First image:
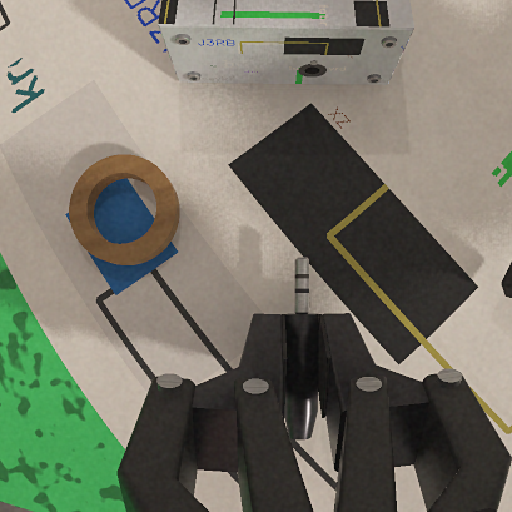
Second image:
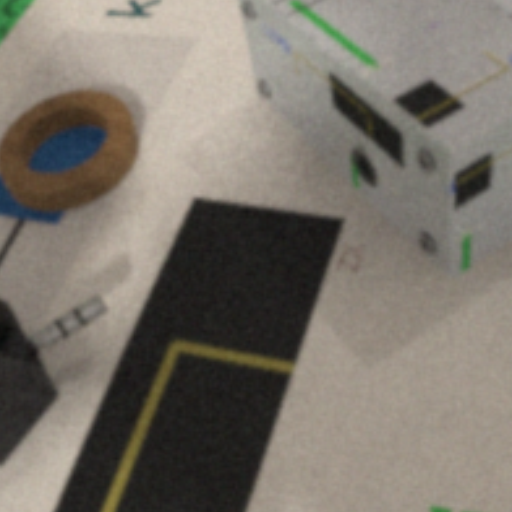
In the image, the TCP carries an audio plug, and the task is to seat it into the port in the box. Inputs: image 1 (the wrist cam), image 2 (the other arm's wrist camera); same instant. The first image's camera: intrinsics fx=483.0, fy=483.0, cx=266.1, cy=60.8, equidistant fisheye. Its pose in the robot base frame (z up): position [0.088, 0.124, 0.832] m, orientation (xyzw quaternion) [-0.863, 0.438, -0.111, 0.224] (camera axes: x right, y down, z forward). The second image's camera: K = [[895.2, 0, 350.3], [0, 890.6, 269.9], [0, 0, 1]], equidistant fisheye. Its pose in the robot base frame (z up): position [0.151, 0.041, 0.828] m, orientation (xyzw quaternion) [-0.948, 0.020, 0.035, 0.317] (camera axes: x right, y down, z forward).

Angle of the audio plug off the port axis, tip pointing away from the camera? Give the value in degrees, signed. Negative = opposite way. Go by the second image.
-1
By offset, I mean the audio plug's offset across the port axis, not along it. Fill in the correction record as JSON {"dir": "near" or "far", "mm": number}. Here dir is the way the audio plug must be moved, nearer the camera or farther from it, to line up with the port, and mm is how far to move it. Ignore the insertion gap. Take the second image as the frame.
{"dir": "near", "mm": 2}
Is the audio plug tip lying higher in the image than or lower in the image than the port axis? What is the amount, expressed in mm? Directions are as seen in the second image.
higher, 3 mm
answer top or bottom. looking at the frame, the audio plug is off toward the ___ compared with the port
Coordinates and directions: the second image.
top
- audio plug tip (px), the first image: [302, 257]
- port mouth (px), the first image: [312, 70]
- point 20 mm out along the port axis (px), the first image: [314, 137]
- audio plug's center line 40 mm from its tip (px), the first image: [300, 416]
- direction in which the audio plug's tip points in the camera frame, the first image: [0.02, -0.89, 0.46]
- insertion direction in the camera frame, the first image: [0.02, -0.87, 0.48]
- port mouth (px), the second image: [364, 167]
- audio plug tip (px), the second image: [103, 302]
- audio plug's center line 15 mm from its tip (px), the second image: [28, 350]
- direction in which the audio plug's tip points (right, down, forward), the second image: [0.80, -0.53, 0.28]
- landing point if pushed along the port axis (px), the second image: [353, 155]
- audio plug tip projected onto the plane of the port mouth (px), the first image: [300, 69]
